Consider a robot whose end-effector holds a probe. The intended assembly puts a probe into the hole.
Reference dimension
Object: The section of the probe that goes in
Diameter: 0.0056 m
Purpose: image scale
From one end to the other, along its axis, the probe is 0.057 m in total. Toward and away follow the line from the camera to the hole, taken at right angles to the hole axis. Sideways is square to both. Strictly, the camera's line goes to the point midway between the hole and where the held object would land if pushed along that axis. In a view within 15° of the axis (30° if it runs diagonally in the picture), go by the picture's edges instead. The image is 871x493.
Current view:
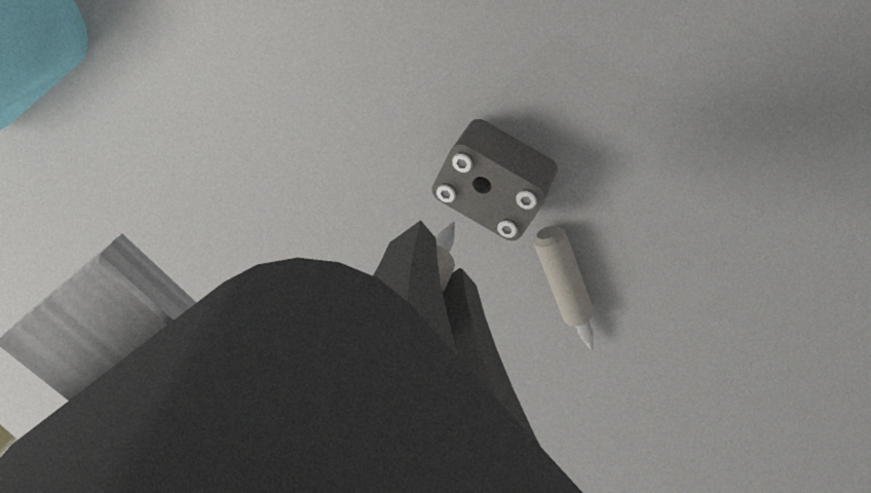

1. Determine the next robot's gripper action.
Tilt the probe's tail end 3° left, pivoting on its tip. Move the probe 2 mm right. Then slide it straight in.
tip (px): (453, 222)
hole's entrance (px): (481, 185)
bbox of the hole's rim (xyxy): [472, 176, 491, 193]
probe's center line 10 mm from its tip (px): (443, 243)
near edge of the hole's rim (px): (486, 178)
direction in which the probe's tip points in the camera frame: [0.32, -0.61, 0.72]
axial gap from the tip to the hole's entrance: 24 mm
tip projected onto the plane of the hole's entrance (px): (477, 183)
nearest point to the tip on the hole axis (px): (458, 225)
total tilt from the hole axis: 3°
